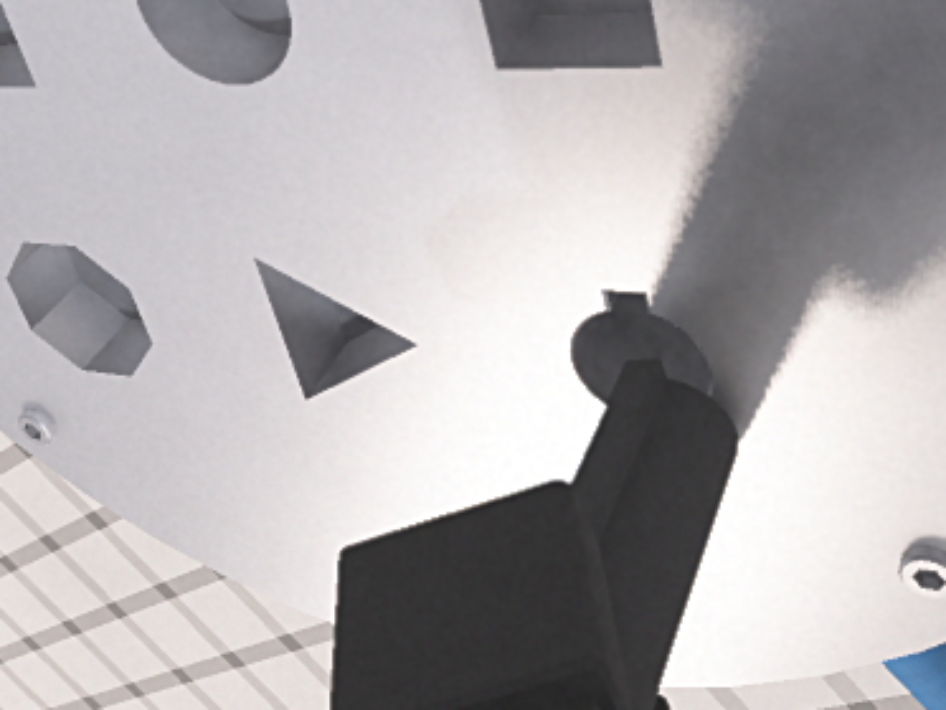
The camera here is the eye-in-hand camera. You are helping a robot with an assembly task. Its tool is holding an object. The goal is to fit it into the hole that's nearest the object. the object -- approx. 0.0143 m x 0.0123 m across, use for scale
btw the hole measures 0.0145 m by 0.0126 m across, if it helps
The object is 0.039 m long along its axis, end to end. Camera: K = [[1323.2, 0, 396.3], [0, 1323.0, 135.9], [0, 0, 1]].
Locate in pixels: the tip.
(671, 430)

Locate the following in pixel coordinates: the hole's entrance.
(639, 367)

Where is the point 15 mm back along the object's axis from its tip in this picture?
(621, 555)

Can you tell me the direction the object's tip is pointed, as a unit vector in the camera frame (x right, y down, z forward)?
[0.43, -0.52, 0.74]

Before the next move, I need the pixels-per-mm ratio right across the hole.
11.4

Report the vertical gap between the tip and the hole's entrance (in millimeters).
1.7 mm

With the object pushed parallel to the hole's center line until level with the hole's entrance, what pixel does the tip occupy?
(675, 417)

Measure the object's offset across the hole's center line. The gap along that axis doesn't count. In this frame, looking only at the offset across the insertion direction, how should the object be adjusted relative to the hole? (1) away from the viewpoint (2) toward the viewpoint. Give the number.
2

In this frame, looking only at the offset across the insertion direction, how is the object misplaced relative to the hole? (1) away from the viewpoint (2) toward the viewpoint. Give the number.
1

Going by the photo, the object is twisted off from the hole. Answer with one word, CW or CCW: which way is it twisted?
CCW

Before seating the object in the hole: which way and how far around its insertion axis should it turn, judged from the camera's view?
clockwise 9°
